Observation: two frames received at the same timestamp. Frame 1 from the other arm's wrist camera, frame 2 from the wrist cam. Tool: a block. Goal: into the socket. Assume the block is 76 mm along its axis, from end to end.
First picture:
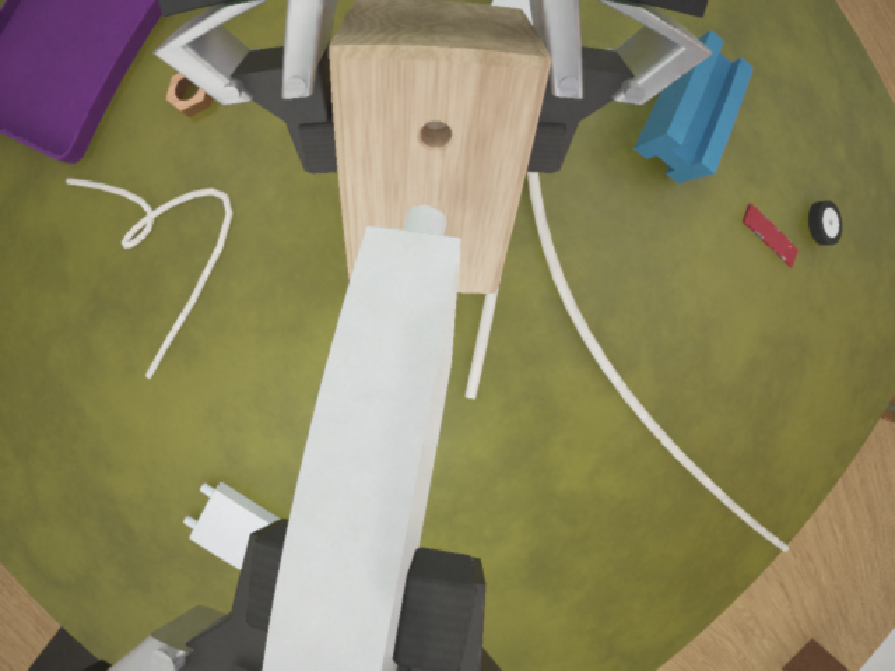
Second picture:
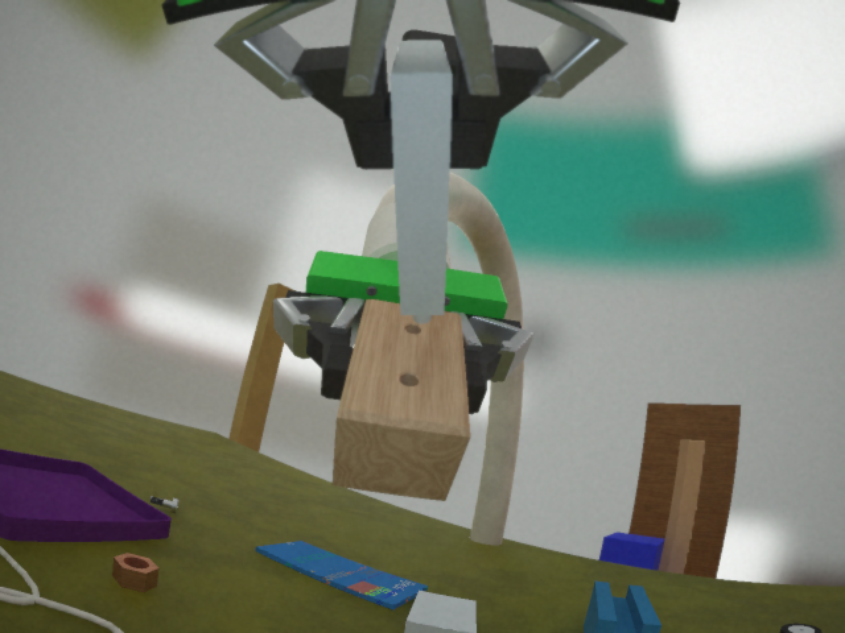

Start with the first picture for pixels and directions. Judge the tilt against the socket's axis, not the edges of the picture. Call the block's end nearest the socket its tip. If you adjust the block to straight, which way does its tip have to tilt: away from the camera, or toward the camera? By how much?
Away from the camera, 11.6 degrees
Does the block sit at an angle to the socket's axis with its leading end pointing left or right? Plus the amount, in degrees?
Right, 10.6 degrees
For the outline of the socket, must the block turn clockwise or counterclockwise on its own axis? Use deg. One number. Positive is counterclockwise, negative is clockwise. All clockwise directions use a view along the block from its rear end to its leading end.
-2.7
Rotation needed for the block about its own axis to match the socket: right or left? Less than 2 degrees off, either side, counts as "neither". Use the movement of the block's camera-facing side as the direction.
Right
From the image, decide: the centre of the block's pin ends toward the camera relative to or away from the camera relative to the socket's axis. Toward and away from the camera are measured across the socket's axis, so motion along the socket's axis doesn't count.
Toward
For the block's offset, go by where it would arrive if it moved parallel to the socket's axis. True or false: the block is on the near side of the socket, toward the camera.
True
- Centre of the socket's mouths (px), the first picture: (431,193)
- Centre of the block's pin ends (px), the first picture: (428,267)
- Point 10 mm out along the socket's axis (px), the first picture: (431,223)
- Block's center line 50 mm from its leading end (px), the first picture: (369,559)
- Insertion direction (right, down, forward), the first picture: [-0.03, -0.83, 0.56]
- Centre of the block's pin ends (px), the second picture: (422,286)
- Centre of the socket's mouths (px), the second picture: (411,351)
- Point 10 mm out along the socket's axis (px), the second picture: (416,329)
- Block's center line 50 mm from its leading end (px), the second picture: (421,145)
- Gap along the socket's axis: 25.3 mm
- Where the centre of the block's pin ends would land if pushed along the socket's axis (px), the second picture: (409,346)
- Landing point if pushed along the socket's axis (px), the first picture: (429,183)
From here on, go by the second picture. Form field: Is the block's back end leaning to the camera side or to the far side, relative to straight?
The back end leans 12.9° to the camera side.
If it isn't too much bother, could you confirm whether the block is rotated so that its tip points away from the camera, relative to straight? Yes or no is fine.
Yes
